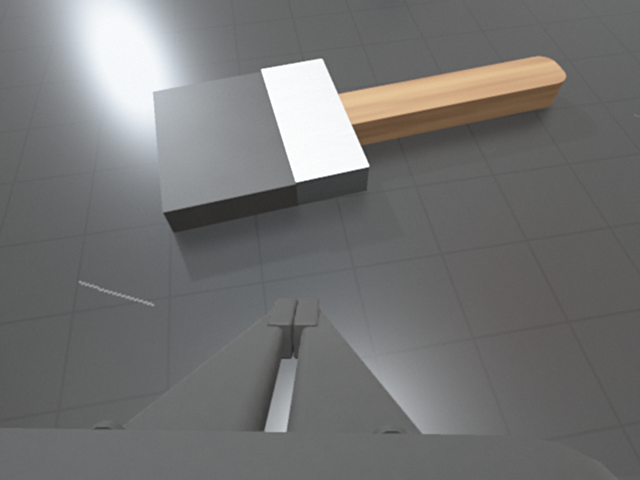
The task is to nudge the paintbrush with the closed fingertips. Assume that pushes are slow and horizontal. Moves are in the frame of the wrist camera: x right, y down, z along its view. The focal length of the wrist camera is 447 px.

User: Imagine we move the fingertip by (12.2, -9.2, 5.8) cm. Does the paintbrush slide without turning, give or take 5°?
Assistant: Yes

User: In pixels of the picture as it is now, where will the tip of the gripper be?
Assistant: (590, 76)

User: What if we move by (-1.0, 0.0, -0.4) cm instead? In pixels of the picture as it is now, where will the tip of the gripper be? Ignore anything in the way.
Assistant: (264, 316)
